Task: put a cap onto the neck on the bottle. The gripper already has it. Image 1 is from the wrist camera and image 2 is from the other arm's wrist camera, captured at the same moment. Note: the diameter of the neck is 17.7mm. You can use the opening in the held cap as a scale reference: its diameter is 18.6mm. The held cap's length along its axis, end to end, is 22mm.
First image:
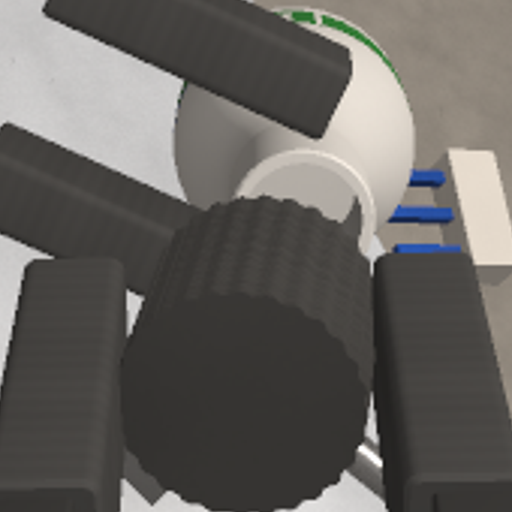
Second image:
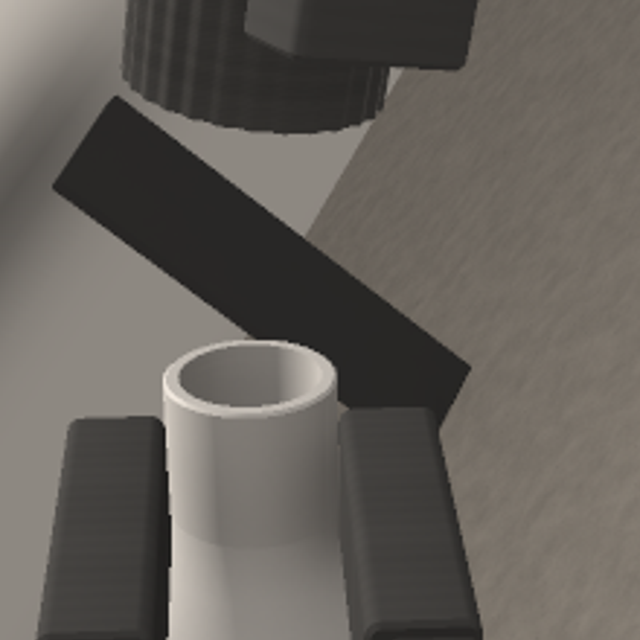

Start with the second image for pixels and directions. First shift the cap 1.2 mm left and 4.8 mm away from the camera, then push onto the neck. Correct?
Not yet. Tilt the cap's tail end 9 deg left and 3 deg away from the camera, pivoting on its leading end. Then make that move, and slide it straight on.
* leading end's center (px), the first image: [264, 300]
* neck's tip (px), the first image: [302, 221]
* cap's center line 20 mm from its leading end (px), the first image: [242, 394]
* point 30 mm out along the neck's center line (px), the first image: [311, 305]
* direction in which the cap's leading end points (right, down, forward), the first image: [0.11, -0.44, 0.89]
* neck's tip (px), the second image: [249, 374]
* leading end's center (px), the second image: [253, 84]
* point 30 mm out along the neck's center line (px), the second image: [239, 81]
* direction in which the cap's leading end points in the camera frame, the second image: [-0.12, 0.84, 0.53]
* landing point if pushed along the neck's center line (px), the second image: [263, 395]
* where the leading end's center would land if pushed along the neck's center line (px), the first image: [261, 214]
